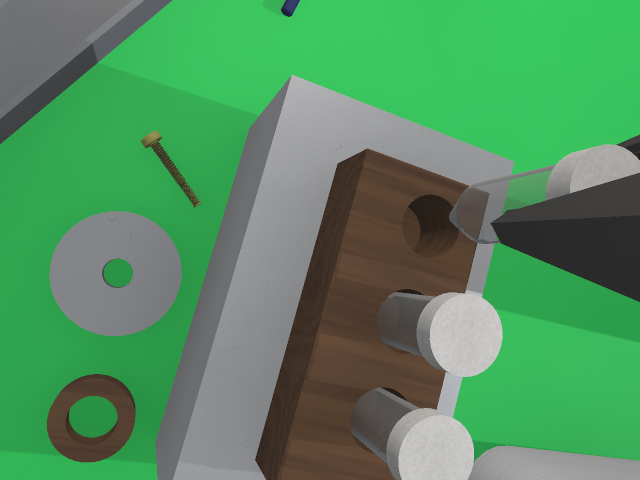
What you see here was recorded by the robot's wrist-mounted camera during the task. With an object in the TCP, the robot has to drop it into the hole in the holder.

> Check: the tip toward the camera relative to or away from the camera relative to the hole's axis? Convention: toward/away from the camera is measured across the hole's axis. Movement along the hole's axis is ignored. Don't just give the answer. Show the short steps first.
Tip at [455, 217], hole at [431, 226]
Gap along the axis ≈ 5.8 mm
Pushed straight in, it lands at [444, 218]
Its miss has a component of 13.9 px away from the camera
Scale that way ≈ 3.37 px/mm
Offset = 13.9 / 3.37 = 4.1 mm
Answer: Away
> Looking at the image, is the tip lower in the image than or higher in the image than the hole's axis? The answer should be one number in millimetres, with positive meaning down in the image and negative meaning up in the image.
-1.5
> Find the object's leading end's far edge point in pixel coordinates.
[461, 216]
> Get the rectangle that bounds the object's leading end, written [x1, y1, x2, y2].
[449, 210, 461, 224]
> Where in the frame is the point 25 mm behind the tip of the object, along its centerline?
[515, 208]
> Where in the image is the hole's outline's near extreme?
[402, 230]
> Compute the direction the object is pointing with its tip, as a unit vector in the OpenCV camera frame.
[-0.29, 0.04, 0.96]
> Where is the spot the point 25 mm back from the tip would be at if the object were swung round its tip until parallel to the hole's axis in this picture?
[515, 208]
